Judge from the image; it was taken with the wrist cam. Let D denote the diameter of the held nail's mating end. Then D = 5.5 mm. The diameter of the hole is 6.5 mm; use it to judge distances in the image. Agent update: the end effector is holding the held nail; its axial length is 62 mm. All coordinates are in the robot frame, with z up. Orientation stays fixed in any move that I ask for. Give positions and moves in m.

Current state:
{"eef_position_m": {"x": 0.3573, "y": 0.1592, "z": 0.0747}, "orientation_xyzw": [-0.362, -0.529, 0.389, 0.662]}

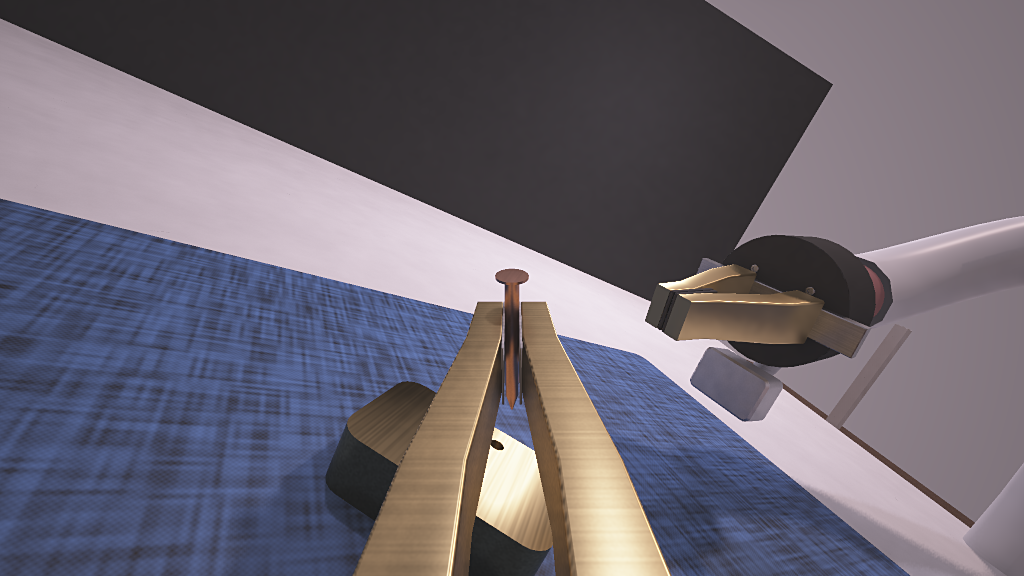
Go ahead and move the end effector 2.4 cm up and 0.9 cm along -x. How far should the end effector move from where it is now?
{"x": -0.0090, "y": 0.0000, "z": 0.0240}
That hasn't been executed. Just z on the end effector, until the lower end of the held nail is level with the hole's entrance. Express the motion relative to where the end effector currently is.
{"x": 0.0000, "y": 0.0000, "z": -0.0155}
